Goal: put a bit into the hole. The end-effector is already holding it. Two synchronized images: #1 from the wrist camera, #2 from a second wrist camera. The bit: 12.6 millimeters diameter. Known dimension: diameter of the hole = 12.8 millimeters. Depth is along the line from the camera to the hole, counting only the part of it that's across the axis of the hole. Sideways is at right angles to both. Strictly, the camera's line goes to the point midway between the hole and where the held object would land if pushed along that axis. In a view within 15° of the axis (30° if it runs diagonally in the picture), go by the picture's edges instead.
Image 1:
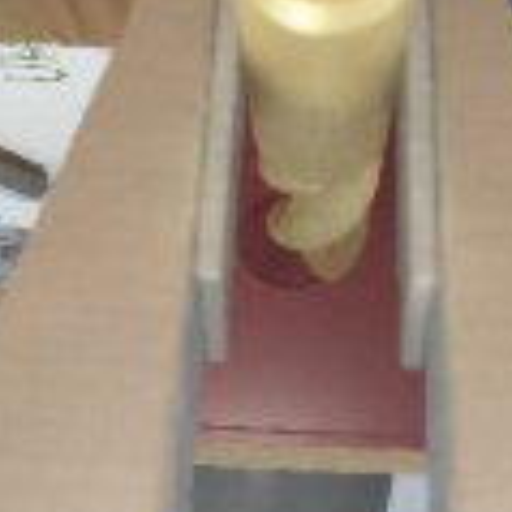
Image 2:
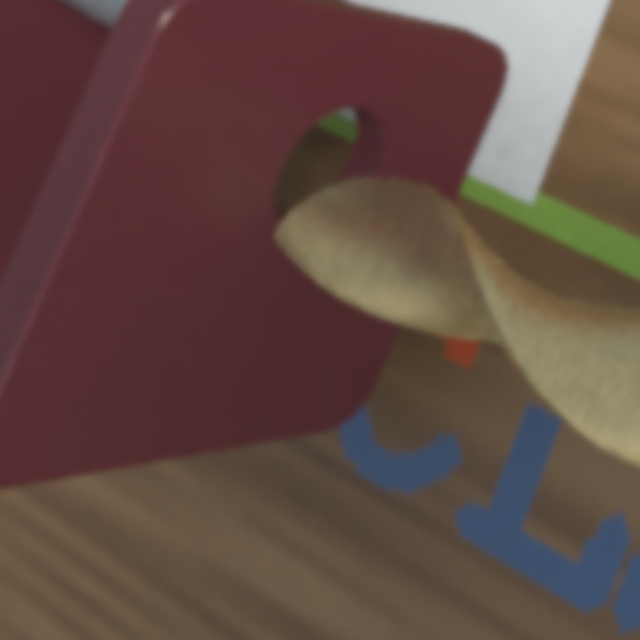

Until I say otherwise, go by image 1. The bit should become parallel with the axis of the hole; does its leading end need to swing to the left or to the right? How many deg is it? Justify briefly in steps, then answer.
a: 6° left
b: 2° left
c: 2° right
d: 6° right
Leading end at (317, 237)
50 mm back along its center line: (319, 145)
If it were straight, that would be at (340, 139)
The difference has a component of 20.6 px to the left
At about 10.15 px/mm, that's 20.6 / 10.15 = 2.0 mm
Its tail end leans asin(2.0 / 50) = 2° that way, so its leading end points to the right
Final answer: b
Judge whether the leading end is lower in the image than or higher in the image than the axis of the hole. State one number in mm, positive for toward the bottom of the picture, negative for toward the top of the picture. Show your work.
Leading end at (317, 237), hole at (290, 237)
Gap along the axis ≈ 1.4 mm
Pushed straight in, it lands at (316, 239)
Its miss has a component of 1.6 px toward the bottom of the picture
Scale that way ≈ 7.39 px/mm
Offset = 1.6 / 7.39 = 0.2 mm
Final answer: 0.2
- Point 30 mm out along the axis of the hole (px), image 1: (297, 186)
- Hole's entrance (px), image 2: (335, 171)
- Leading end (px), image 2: (330, 211)
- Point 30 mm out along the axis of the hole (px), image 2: (573, 309)
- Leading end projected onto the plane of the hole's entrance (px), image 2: (319, 205)
